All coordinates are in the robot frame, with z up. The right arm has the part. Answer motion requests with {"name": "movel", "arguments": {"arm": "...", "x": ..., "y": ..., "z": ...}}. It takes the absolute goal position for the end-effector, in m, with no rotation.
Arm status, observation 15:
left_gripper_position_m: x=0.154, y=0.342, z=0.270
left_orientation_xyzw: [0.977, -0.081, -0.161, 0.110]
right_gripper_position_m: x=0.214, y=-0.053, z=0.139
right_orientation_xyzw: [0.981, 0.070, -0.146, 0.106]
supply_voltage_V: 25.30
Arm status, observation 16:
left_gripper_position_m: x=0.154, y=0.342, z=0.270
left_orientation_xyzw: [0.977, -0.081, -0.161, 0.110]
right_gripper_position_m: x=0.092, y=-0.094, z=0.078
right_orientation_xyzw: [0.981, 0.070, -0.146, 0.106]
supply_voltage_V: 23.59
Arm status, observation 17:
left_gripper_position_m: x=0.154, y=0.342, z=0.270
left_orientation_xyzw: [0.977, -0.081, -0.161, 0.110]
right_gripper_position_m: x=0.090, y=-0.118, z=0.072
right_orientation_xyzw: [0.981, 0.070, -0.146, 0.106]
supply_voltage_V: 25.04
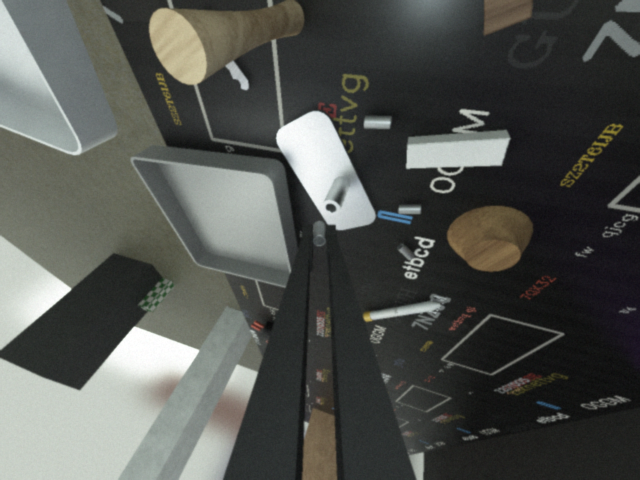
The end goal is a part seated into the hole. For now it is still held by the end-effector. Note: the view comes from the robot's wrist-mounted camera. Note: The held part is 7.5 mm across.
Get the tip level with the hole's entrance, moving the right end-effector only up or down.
{"name": "movel", "arguments": {"arm": "right", "x": 0.090, "y": -0.118, "z": 0.045}}

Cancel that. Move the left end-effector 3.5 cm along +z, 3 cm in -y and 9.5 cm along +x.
{"name": "movel", "arguments": {"arm": "left", "x": 0.249, "y": 0.312, "z": 0.305}}

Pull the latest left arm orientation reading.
[0.977, -0.081, -0.161, 0.110]

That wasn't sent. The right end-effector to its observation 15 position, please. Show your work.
Now at x=0.090, y=-0.118, z=0.072
Move by x=0.124, y=0.065, z=0.067
x: 0.090 + 0.124 = 0.214
y: -0.118 + 0.065 = -0.053
z: 0.072 + 0.067 = 0.139
Answer: {"name": "movel", "arguments": {"arm": "right", "x": 0.214, "y": -0.053, "z": 0.139}}
